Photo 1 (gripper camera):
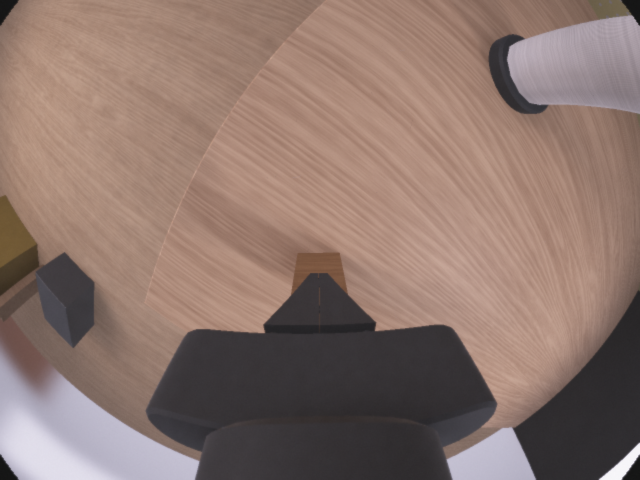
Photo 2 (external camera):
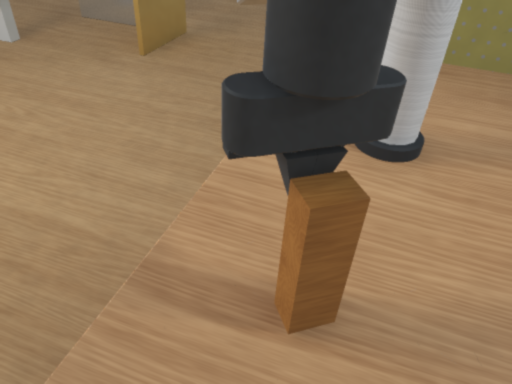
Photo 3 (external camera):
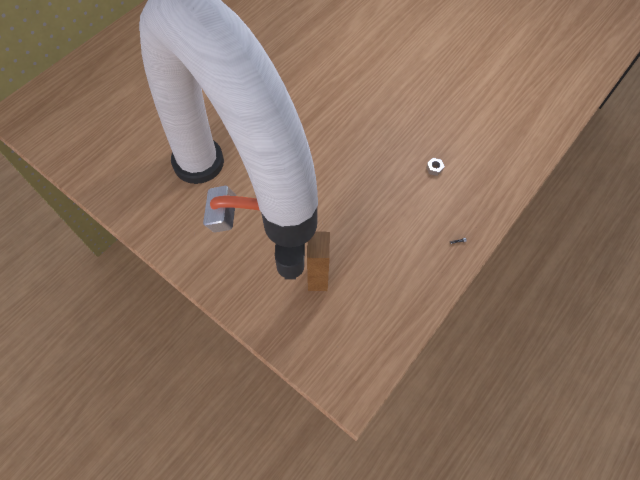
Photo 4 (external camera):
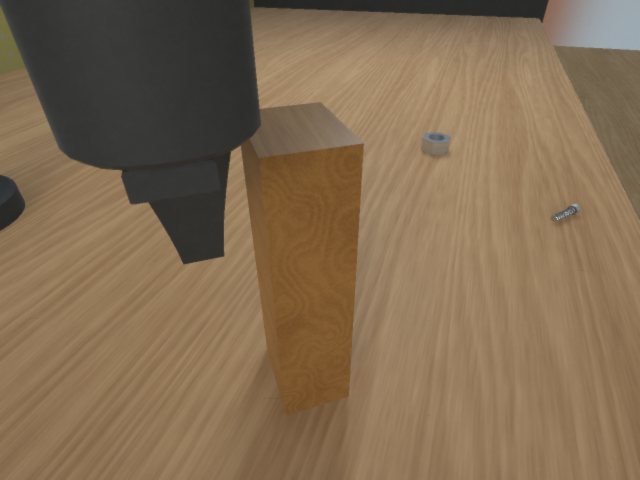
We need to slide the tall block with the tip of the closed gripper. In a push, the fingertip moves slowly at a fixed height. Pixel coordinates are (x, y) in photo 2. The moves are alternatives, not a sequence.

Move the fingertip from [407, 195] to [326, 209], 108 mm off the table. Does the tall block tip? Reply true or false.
true

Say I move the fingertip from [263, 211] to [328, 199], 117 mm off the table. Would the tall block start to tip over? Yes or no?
Yes
